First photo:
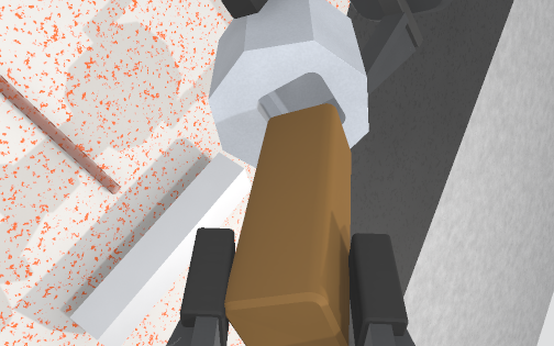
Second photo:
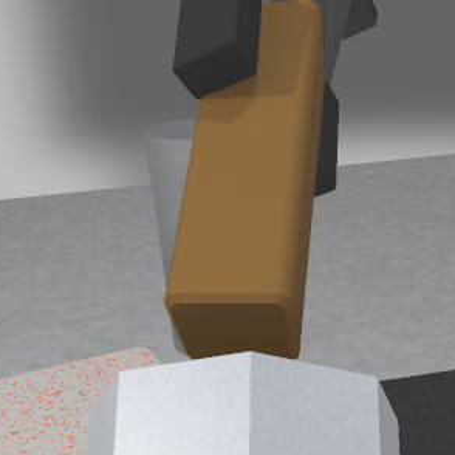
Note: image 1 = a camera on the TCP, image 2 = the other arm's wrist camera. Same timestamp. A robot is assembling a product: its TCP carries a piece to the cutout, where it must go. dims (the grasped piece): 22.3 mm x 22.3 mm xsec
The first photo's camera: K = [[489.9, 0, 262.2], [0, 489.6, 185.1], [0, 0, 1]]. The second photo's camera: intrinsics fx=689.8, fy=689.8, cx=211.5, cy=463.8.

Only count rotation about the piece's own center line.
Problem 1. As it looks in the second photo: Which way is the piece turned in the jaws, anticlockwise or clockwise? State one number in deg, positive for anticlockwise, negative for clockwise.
-22
